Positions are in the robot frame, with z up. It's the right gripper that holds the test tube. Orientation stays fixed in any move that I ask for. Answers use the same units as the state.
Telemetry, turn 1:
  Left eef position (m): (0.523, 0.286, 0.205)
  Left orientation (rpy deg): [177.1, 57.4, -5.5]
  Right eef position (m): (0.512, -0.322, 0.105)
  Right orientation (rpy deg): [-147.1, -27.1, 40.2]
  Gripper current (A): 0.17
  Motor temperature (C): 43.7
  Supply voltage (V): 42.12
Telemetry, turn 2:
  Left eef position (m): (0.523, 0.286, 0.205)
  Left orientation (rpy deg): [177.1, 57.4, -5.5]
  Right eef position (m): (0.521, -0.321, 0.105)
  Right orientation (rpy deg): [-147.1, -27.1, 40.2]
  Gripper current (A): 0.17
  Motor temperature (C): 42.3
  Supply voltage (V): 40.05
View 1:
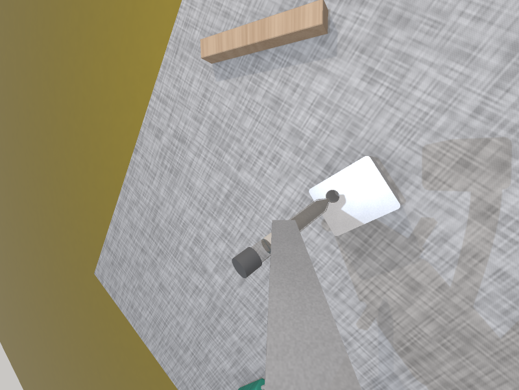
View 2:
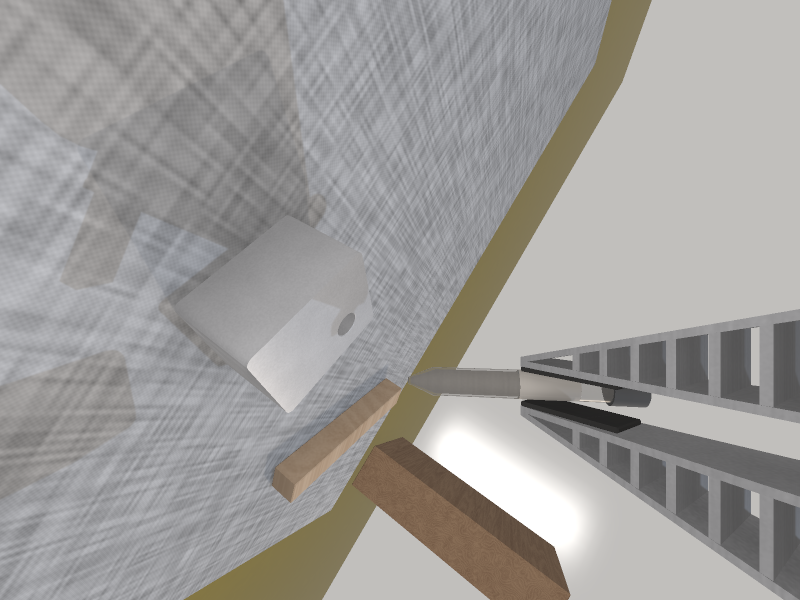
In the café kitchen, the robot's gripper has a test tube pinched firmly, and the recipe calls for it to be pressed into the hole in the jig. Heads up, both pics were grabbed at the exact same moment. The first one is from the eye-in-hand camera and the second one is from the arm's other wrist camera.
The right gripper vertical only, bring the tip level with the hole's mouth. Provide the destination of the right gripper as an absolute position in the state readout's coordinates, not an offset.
(0.521, -0.321, 0.072)
